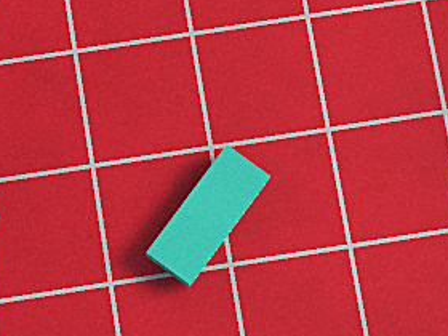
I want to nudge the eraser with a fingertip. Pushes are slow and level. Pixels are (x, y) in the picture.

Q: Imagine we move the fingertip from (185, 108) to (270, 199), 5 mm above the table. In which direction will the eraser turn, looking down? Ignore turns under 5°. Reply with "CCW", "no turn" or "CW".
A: CW
